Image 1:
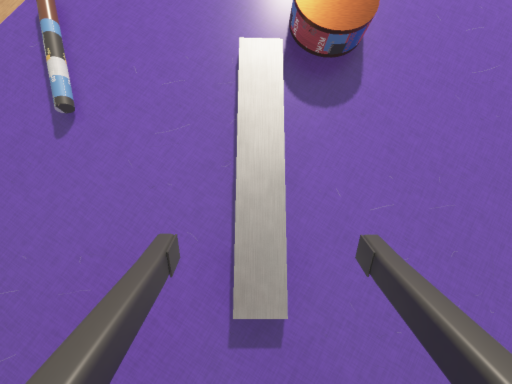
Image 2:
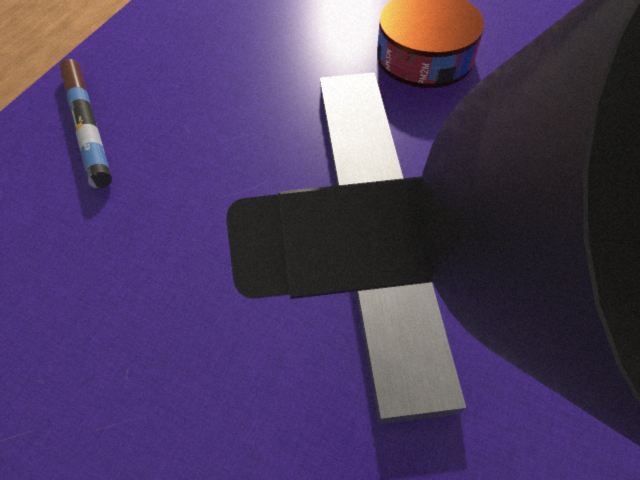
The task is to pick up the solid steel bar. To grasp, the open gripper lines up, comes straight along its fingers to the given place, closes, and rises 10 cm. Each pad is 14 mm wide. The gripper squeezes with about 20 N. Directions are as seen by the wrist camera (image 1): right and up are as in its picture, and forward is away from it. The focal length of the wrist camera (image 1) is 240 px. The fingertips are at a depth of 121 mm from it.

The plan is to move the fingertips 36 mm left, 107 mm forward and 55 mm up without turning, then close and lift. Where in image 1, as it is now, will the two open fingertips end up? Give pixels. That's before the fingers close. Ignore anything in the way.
(177, 161) and (272, 162)

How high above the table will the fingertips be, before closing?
7 mm

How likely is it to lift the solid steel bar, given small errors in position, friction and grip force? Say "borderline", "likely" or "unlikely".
unlikely
